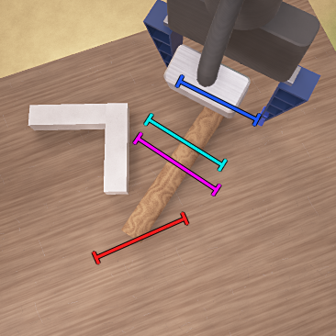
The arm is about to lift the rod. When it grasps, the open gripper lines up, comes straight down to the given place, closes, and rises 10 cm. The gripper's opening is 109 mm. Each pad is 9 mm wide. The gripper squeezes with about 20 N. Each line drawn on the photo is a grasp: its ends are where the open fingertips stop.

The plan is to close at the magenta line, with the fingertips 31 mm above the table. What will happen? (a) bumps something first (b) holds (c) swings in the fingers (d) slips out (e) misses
e
